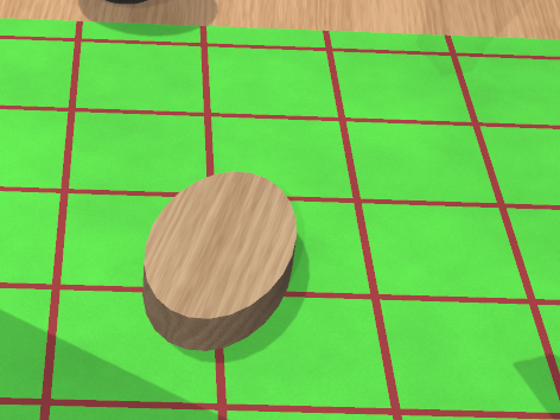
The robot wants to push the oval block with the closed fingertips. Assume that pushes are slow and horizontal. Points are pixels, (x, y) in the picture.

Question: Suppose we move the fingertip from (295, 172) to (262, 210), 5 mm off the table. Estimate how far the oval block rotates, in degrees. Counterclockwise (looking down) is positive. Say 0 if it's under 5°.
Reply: 0
